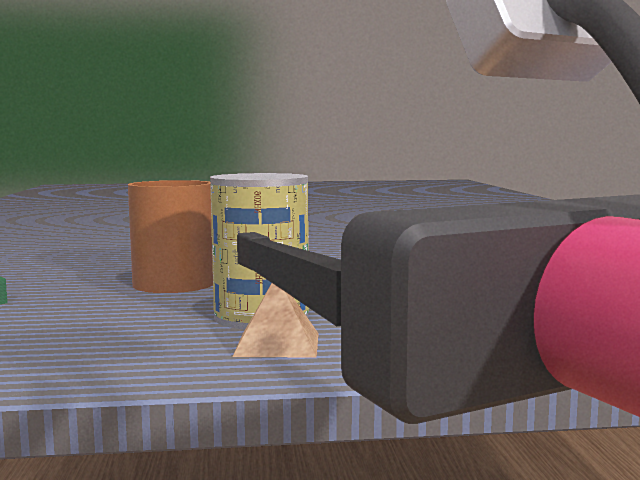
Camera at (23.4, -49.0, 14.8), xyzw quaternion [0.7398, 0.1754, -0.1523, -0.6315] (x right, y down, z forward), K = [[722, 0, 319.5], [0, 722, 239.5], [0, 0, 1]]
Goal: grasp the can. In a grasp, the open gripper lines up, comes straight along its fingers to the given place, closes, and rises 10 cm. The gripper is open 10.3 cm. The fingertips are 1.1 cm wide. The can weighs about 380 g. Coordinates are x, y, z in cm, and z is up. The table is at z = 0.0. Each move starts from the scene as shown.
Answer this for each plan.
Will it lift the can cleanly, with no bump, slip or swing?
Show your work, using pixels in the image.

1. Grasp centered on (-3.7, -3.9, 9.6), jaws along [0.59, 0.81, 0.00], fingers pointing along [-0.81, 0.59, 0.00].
Open fingertips: (200, 202) and (331, 195)
Their height above the table: 9.6 cm
Way in: clear.
The fingers overlap it by 1.0 cm from their tips.
They meet a corner or a slope.
That's too steep for friction to hold.
Answer: No

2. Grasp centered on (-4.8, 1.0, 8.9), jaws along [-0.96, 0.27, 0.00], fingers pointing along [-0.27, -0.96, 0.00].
Open fingertips: (244, 196) and (336, 204)
Their height above the table: 8.9 cm
Way in: clear.
The fingers overlap it by 0.6 cm from their tips.
They meet a corner or a slope.
That's too steep for friction to hold.
Answer: No
